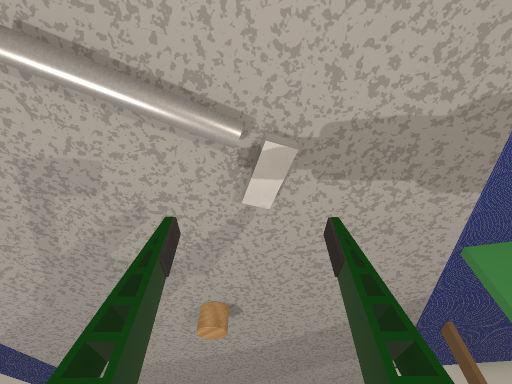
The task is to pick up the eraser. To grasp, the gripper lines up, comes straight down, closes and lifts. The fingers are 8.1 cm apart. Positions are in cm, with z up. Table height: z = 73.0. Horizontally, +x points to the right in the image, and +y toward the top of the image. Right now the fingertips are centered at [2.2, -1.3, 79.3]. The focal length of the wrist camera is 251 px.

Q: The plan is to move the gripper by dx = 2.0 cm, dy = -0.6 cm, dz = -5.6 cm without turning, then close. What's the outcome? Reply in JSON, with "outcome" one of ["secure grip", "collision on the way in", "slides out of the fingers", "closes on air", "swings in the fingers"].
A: {"outcome": "secure grip"}

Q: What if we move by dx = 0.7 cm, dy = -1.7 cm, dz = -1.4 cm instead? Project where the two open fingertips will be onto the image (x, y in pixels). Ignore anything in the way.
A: [199, 226] and [326, 226]

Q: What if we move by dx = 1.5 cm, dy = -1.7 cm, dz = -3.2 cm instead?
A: [216, 207] and [333, 207]

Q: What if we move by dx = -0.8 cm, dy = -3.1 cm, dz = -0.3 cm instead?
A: [176, 254] and [302, 254]
